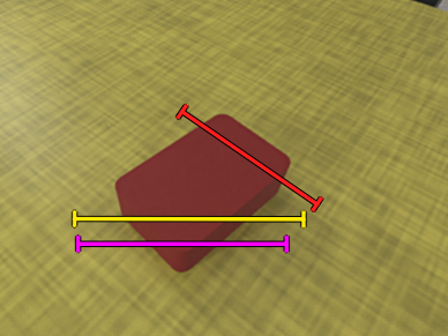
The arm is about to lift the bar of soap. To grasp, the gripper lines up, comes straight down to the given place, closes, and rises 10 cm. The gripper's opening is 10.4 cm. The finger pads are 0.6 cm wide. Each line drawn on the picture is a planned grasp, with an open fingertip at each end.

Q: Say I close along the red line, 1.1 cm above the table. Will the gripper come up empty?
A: No.
